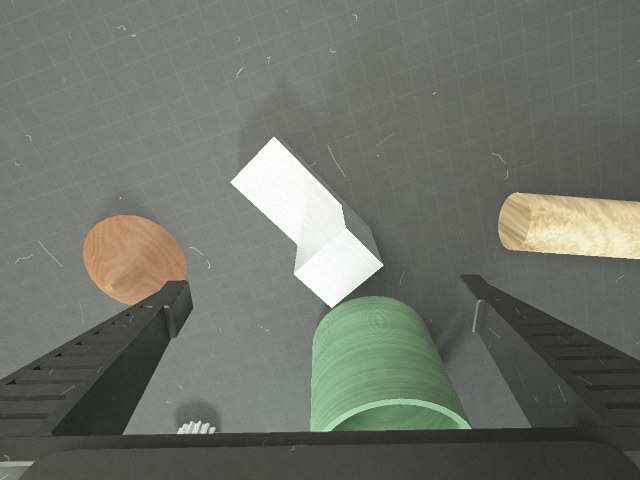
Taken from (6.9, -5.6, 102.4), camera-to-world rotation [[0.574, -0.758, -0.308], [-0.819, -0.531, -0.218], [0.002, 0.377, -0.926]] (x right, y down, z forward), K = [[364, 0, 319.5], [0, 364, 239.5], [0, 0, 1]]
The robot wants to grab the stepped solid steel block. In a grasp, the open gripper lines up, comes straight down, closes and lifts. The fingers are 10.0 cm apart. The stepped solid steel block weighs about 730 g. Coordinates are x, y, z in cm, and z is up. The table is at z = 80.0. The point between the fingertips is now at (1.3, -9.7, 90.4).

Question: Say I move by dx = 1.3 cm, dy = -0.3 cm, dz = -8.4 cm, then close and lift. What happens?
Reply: It slips out as the fingers close.

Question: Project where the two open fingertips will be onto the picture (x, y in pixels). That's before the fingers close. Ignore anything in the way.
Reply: (254, 207) and (425, 203)

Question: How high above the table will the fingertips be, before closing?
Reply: 2.0 cm

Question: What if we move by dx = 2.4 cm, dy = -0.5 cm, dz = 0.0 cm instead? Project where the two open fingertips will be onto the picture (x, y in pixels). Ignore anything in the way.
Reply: (235, 254) and (512, 249)

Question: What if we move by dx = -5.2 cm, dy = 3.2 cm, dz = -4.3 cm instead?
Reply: (117, 292) and (311, 288)

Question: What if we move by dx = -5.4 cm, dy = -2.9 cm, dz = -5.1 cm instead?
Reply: (221, 340) and (397, 337)

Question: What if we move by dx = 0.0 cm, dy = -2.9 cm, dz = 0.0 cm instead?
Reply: (257, 331) and (510, 326)

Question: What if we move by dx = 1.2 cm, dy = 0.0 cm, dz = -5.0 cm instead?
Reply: (235, 225) and (437, 221)

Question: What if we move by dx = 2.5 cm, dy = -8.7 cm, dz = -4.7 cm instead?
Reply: (390, 297) and (580, 293)

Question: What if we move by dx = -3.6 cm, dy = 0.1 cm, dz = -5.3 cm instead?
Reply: (190, 291) and (374, 288)

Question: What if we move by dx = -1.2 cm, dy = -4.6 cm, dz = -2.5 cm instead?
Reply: (283, 332) and (491, 328)
